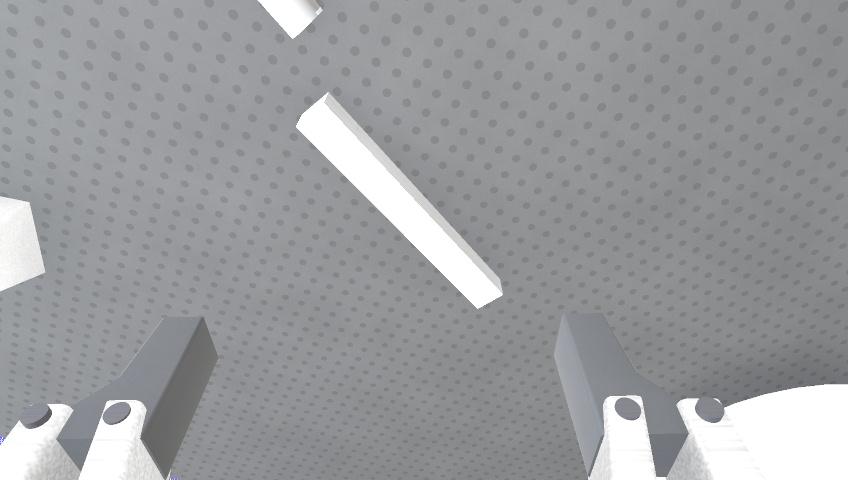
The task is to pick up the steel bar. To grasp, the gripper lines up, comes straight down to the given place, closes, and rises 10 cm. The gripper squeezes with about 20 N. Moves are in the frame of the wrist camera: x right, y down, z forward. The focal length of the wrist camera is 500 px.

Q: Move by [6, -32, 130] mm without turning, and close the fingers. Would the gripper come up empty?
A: No

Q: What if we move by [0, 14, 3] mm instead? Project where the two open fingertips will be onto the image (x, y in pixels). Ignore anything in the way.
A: [216, 392] and [554, 389]

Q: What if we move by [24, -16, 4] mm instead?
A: [317, 269] and [651, 266]

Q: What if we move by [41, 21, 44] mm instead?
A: [393, 377] and [647, 374]
